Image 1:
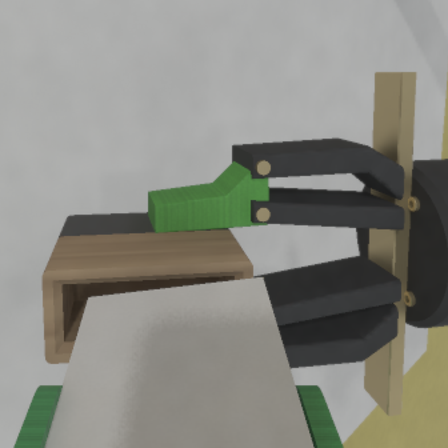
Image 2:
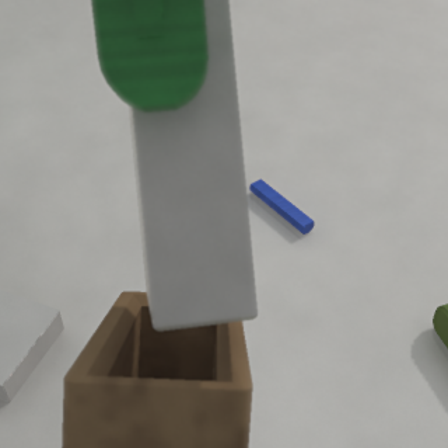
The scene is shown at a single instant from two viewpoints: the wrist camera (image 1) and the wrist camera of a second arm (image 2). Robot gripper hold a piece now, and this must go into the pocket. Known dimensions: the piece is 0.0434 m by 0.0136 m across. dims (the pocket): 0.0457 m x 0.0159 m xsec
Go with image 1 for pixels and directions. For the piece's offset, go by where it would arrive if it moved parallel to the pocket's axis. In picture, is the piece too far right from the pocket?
Yes
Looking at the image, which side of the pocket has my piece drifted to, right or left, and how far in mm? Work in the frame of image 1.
Right, 7.2 mm
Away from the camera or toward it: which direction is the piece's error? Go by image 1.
Toward the camera.
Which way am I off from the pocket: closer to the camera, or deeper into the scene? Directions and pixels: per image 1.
Closer to the camera.
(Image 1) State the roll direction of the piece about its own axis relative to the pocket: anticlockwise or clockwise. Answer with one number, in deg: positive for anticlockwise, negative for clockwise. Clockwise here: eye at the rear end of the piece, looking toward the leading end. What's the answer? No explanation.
8
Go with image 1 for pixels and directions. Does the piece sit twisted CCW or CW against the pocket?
It sits twisted 8° CCW.
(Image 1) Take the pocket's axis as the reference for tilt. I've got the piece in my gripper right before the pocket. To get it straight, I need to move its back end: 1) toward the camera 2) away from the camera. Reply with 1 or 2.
1
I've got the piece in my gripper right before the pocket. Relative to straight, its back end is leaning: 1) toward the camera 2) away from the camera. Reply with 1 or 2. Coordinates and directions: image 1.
2
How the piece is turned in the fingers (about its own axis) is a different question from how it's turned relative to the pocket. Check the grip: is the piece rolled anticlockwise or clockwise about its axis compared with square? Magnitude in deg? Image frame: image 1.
anticlockwise, 8°
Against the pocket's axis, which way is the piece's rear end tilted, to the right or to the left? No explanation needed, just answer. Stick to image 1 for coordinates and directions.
left
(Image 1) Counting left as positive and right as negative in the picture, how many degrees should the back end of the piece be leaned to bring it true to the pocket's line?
-7°
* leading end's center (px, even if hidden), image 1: x=178, y=309
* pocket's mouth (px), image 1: x=150, y=312
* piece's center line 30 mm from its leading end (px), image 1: x=178, y=406
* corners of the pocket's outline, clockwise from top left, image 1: x=60, y=287, x=236, y=278, x=235, y=335, x=63, y=346
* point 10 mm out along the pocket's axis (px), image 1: x=152, y=332
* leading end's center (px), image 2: x=191, y=305
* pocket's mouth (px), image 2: x=172, y=328
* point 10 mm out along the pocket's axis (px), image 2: x=175, y=272
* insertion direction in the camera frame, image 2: [-0.06, 0.99, 0.13]
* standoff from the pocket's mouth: 6.0 mm
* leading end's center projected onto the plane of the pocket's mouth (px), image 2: x=189, y=341
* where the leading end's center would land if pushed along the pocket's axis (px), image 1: x=176, y=298
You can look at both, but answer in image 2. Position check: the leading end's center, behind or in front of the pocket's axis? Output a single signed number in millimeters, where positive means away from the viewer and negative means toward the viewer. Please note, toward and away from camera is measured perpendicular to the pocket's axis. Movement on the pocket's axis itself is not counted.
-7.0
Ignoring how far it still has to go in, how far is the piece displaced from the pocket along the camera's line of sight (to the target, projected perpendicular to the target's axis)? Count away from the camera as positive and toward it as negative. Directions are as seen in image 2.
-7.0 mm
